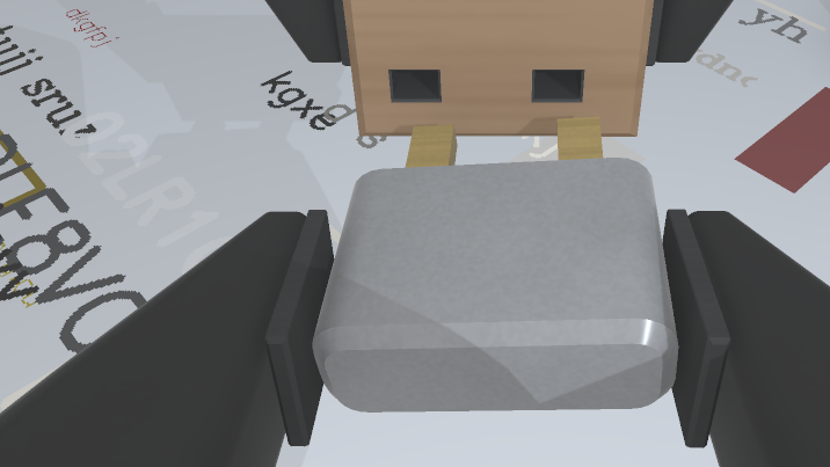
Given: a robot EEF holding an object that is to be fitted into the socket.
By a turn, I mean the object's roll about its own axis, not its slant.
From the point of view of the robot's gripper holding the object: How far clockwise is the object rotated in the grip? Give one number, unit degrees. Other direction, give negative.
-5
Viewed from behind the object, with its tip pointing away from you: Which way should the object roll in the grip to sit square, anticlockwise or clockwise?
clockwise
